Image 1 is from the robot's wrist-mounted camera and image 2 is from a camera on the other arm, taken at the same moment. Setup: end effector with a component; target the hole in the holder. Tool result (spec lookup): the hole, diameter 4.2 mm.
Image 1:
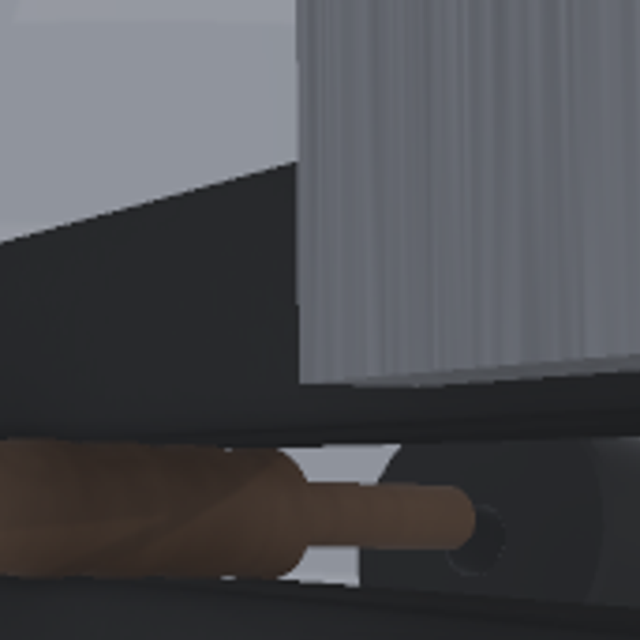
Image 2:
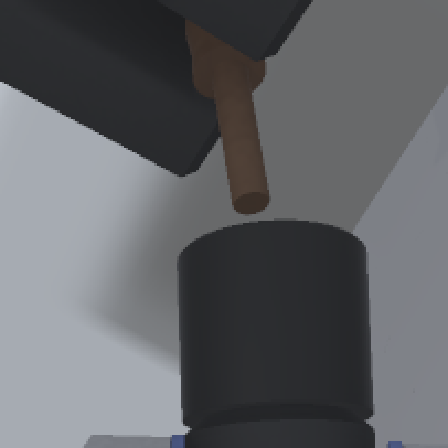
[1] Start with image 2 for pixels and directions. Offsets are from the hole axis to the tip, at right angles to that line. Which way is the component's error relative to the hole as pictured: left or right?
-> Left
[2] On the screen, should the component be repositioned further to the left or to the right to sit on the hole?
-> It should be repositioned further to the right.
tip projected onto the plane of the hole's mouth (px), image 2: [253, 252]
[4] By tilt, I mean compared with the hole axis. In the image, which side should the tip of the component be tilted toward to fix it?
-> Left
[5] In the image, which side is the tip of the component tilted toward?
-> Right
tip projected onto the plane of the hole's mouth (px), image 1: [506, 536]
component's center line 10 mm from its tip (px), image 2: [236, 114]
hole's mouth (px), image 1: [475, 539]
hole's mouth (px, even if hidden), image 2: [271, 257]
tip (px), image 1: [450, 517]
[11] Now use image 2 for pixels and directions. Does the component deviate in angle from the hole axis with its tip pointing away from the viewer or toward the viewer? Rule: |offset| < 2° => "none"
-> toward
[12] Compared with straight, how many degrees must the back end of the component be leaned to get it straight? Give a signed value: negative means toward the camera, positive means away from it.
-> -11°
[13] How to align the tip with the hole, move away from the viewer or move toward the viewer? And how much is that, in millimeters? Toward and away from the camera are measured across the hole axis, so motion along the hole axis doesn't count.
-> away, 1.3 mm
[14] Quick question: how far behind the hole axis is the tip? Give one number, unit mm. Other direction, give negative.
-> -1.3
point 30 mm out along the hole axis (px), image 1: [94, 410]
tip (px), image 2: [251, 203]
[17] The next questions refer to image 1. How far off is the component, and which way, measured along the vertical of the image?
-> 0.8 mm toward the top
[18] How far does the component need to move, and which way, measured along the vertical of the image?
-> 0.8 mm toward the bottom
